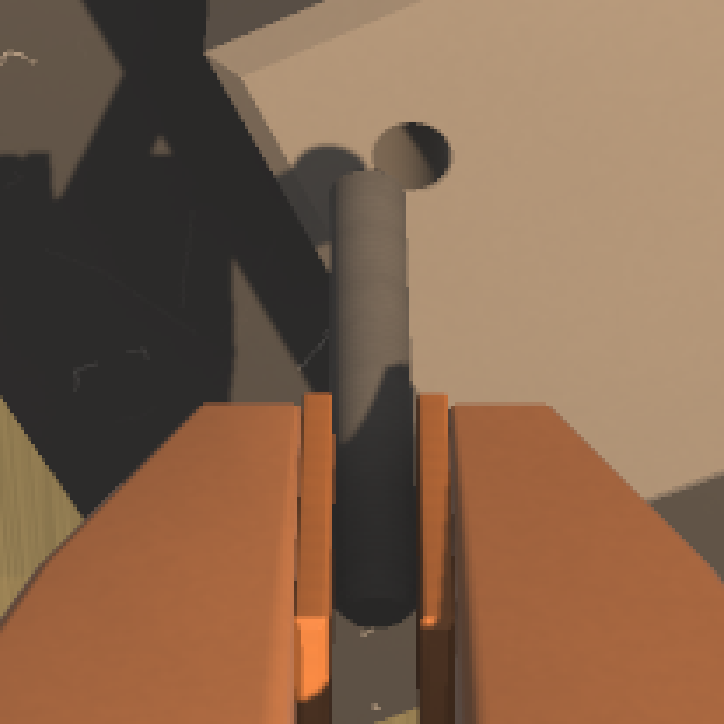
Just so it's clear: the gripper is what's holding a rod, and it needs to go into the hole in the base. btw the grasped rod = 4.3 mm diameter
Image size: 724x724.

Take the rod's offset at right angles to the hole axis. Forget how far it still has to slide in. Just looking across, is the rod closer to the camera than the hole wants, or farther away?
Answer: closer
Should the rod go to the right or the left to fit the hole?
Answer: It should go to the right.
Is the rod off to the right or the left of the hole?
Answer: It's off to the left.
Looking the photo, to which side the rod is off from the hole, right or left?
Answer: Left
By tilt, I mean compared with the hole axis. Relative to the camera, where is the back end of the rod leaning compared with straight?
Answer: Away from the camera
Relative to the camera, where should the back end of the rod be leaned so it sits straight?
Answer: Toward the camera
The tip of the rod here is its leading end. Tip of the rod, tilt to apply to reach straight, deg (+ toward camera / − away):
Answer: -20°
